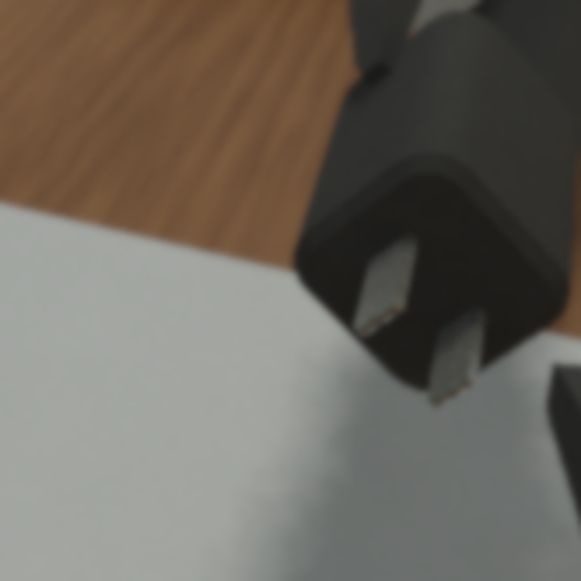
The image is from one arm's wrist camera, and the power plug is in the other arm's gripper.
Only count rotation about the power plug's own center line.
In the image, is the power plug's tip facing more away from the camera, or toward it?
toward

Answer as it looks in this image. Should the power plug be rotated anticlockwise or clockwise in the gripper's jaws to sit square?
clockwise

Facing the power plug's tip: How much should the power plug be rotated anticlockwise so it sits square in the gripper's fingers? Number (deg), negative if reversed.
-5.9
